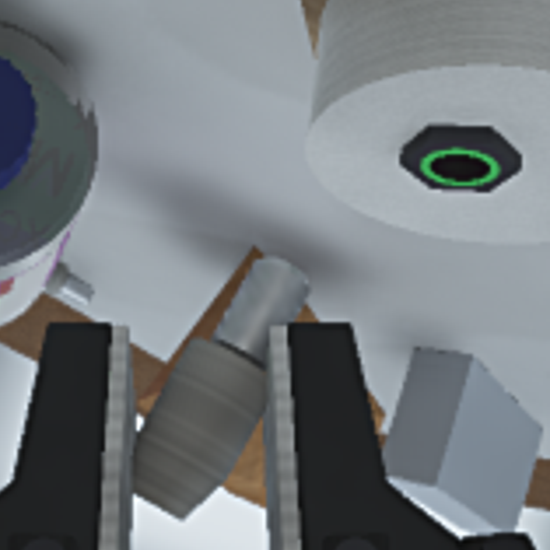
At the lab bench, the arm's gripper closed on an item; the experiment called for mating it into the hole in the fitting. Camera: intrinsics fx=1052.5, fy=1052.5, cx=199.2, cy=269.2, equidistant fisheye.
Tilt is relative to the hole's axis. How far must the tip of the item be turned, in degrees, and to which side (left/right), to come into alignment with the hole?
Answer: 21 degrees, left
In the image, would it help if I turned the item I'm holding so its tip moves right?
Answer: No
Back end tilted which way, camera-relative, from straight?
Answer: Away from the camera.
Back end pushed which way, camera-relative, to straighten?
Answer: Toward the camera.
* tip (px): (287, 268)
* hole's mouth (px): (460, 167)
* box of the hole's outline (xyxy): [429, 153, 490, 181]
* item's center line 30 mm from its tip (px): (171, 473)
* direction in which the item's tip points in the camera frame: [0.49, -0.84, 0.22]
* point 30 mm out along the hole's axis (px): (445, 382)
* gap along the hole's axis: 17.5 mm
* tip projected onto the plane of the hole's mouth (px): (302, 148)
